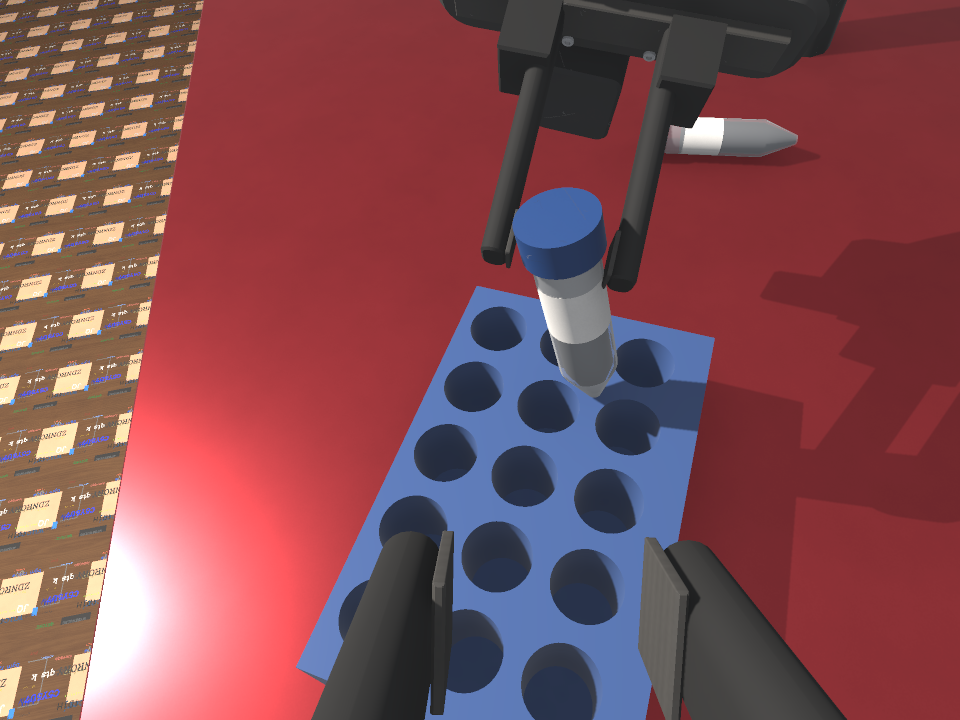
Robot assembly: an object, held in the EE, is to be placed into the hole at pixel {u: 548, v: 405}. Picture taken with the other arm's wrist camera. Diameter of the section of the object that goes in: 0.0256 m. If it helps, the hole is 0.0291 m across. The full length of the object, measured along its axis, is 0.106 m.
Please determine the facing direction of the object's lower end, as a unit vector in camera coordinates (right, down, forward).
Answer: [0.26, 0.60, 0.76]
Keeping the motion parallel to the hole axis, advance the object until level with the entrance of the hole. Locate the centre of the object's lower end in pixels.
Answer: (594, 394)
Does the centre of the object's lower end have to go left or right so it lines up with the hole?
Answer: left
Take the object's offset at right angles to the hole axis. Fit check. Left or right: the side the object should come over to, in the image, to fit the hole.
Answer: Left
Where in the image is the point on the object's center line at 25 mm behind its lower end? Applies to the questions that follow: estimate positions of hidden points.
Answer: (587, 359)
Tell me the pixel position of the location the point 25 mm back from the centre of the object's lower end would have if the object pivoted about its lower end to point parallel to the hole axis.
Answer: (598, 360)
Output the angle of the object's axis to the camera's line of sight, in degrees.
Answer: 35
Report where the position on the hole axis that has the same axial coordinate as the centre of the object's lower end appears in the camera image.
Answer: (548, 402)
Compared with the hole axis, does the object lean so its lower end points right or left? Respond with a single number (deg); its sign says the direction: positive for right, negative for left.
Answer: +11
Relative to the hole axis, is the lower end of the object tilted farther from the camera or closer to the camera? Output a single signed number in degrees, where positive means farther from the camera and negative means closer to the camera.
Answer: -1
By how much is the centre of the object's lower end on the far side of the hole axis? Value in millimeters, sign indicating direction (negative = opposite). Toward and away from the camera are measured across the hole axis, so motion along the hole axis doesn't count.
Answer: +8
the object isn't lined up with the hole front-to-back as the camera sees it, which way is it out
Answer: back, away from the camera
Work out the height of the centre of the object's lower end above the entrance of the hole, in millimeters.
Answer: 2
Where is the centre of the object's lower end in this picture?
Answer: (594, 391)
